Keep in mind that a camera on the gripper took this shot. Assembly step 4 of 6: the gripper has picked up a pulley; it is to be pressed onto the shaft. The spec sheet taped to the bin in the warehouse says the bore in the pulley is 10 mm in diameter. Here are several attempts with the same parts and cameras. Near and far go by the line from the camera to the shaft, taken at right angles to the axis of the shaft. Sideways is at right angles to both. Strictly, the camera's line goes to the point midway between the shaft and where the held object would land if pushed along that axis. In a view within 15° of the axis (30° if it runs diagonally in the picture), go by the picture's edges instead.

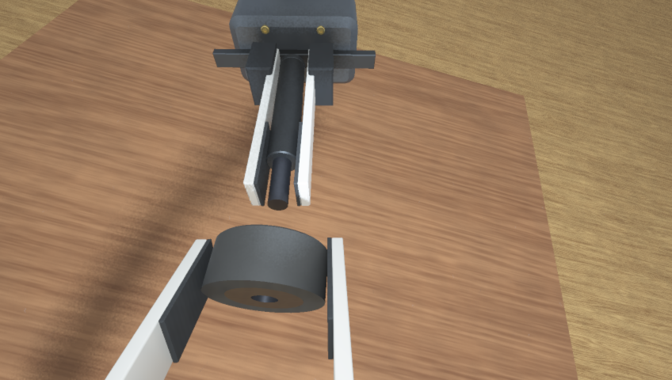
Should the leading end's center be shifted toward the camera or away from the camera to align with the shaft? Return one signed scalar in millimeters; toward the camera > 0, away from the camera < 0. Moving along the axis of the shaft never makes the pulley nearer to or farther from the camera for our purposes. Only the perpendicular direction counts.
2
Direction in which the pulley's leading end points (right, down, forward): [0.06, -0.83, 0.55]
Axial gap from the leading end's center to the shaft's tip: 20 mm

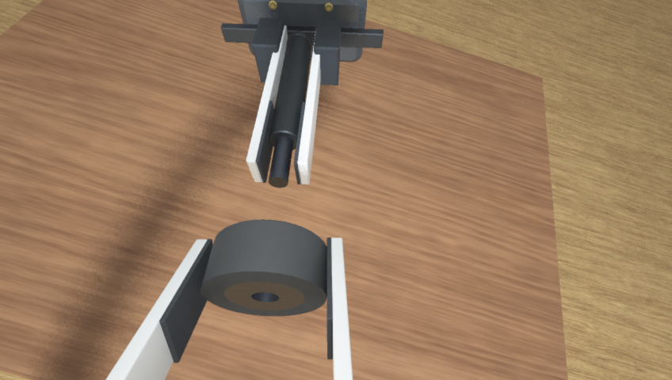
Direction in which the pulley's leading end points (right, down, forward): [0.00, -0.78, 0.63]
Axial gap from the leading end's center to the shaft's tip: 32 mm

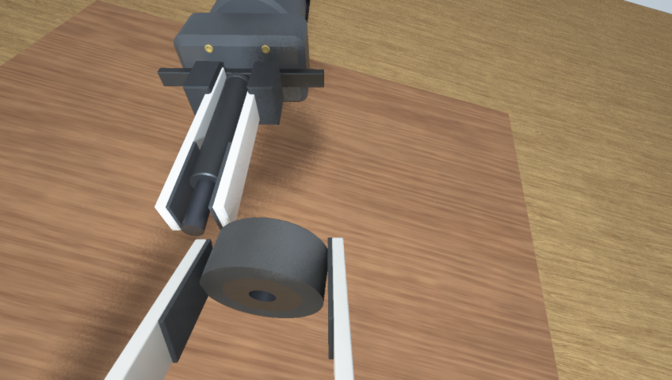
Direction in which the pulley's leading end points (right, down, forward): [0.09, -0.75, 0.66]
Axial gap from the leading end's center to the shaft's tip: 7 mm

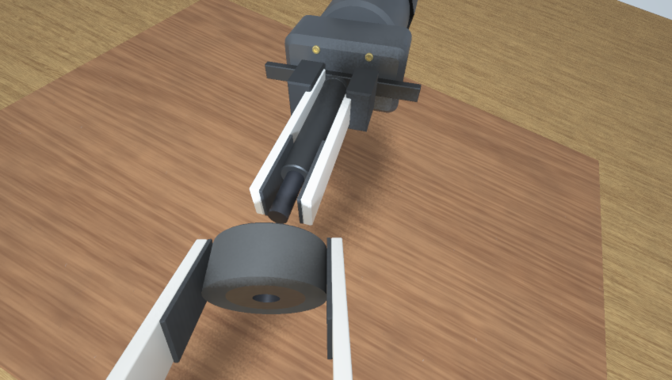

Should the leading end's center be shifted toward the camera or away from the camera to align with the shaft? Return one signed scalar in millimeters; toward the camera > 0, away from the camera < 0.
2
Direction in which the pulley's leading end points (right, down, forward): [-0.02, -0.81, 0.59]
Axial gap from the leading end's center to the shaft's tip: 14 mm

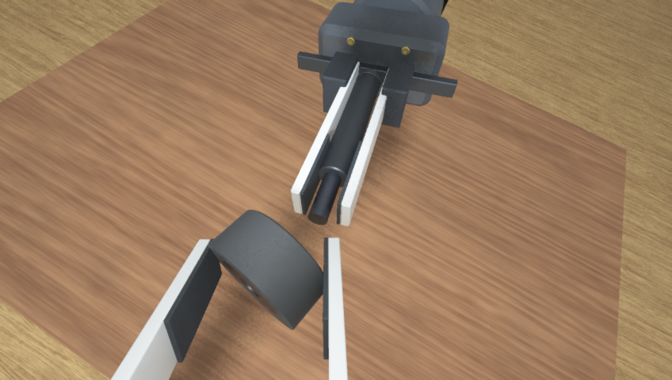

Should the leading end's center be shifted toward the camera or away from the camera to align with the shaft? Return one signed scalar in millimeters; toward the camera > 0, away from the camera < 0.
-1
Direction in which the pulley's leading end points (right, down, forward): [0.63, -0.63, 0.46]
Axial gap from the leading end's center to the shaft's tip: 18 mm

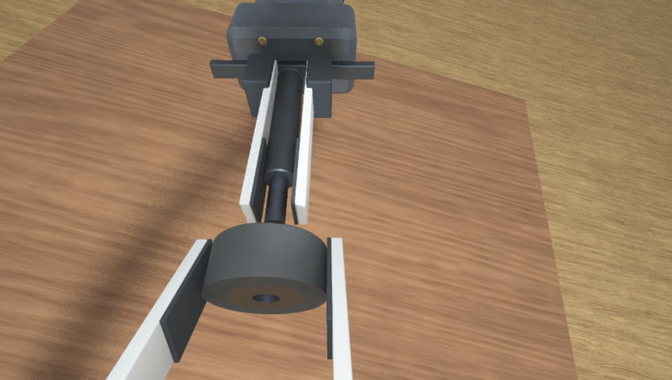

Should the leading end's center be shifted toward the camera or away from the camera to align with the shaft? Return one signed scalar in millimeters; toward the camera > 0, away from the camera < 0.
0
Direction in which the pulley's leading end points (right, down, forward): [-0.02, -0.81, 0.59]
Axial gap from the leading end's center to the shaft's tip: 11 mm

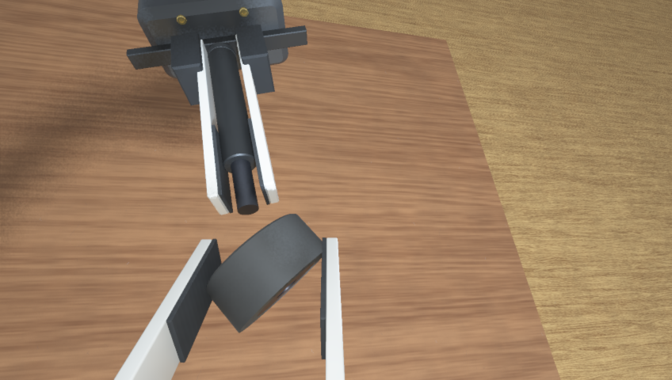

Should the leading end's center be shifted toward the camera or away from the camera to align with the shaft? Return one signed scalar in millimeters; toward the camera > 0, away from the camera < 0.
0
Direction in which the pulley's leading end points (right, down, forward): [-0.69, -0.70, 0.18]
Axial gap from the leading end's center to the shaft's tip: 19 mm
